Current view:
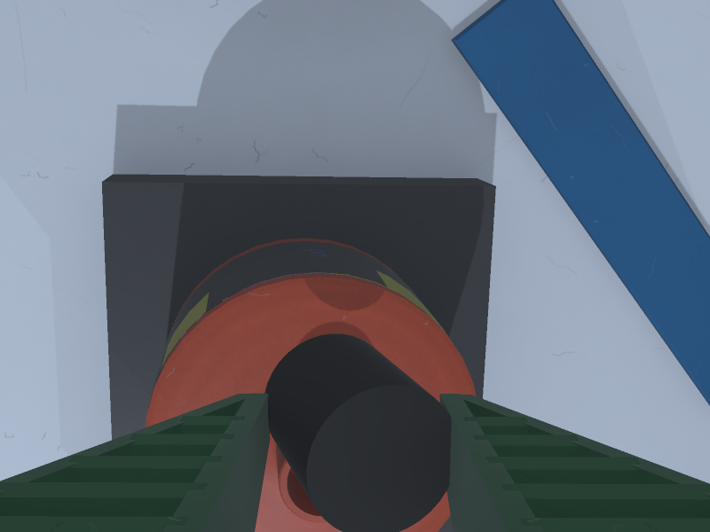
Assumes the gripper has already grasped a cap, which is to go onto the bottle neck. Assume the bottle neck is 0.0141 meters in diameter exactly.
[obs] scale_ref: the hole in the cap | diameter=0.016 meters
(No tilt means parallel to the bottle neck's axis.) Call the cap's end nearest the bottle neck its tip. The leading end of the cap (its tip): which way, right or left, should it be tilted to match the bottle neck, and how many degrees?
Right, 11.7°
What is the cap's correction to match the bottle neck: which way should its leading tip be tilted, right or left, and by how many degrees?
Right, 11.7 degrees
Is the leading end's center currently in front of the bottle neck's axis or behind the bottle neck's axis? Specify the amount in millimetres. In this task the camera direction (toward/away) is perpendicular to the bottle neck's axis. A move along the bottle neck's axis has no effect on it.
in front, 14.3 mm
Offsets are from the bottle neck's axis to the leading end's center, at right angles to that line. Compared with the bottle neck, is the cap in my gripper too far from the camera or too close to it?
It's too close to the camera.
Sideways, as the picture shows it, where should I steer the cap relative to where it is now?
Further left
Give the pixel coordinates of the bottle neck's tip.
(324, 481)
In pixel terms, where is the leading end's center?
(329, 398)
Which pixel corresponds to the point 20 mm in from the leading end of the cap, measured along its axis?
(378, 454)
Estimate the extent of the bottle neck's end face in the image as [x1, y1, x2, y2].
[278, 438, 370, 523]
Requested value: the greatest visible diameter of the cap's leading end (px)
136 px
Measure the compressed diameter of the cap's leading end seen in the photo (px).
120 px
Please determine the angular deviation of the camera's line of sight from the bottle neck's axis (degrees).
27.5°
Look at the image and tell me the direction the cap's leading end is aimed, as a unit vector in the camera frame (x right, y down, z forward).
[-0.33, -0.20, 0.92]
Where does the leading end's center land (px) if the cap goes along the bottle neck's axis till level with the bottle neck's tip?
(327, 390)
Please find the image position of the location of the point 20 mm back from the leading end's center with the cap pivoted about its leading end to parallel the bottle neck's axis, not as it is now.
(345, 458)
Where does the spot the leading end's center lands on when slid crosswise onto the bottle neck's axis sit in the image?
(326, 491)
